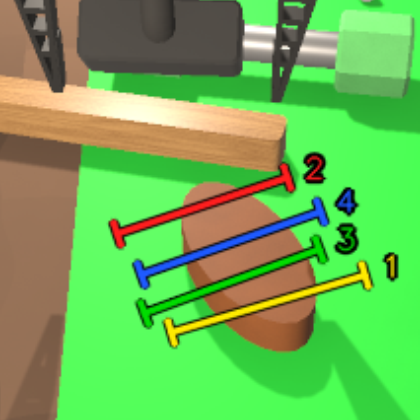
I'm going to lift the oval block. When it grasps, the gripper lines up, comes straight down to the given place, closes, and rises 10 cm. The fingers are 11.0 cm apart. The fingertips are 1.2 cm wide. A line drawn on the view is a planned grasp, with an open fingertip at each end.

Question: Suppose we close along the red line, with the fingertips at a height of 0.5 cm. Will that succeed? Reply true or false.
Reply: false
